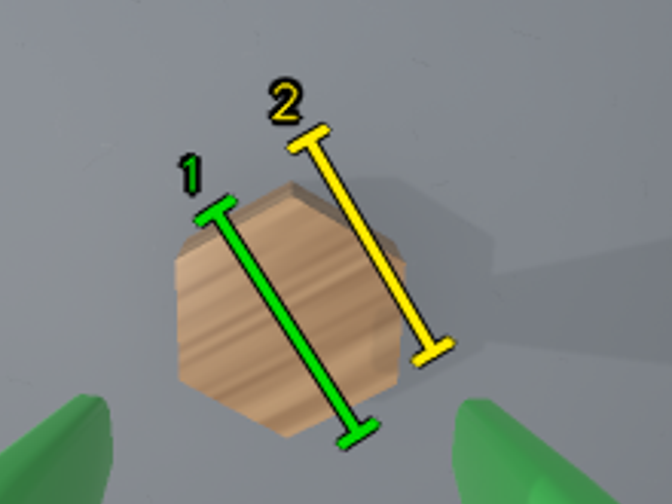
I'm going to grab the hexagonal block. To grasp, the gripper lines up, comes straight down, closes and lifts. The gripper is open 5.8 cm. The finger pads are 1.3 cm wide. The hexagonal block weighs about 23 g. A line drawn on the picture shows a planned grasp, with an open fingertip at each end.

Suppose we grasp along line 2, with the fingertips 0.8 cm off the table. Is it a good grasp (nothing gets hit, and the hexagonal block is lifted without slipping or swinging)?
No
